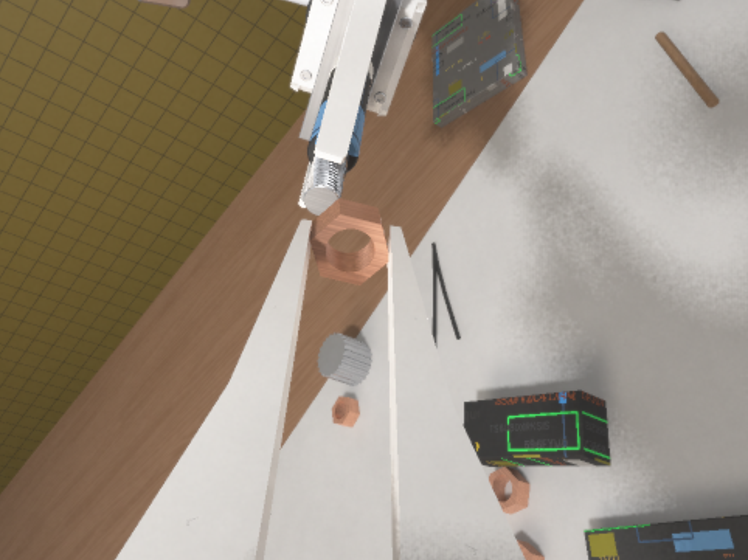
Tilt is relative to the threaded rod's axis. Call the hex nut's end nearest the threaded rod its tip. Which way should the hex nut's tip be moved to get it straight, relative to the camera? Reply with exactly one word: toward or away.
toward

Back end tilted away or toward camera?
toward

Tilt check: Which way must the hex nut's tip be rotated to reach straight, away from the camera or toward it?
The tip must be rotated 8.9° toward the camera.

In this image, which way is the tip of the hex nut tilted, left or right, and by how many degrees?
Left, 6.5 degrees

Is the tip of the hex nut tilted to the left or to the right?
The tip is tilted to the left.

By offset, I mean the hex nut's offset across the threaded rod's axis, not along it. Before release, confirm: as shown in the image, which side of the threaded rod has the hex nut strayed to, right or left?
Right

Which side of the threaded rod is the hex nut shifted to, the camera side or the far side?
The camera side, 6.1 mm.
